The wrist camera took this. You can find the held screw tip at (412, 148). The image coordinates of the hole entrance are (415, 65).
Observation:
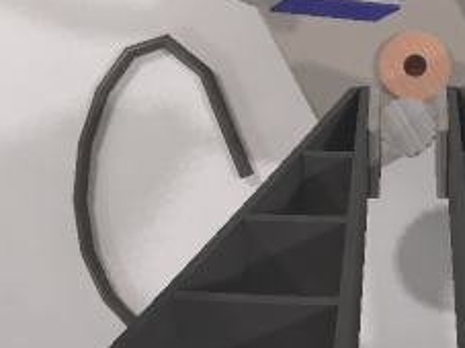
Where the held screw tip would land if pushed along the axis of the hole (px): (411, 152)
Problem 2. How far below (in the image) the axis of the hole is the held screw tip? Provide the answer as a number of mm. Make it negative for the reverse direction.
19
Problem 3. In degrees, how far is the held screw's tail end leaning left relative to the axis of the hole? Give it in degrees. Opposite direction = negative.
1
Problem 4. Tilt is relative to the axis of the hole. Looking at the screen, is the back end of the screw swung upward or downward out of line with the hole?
upward
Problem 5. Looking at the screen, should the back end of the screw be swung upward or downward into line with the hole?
downward
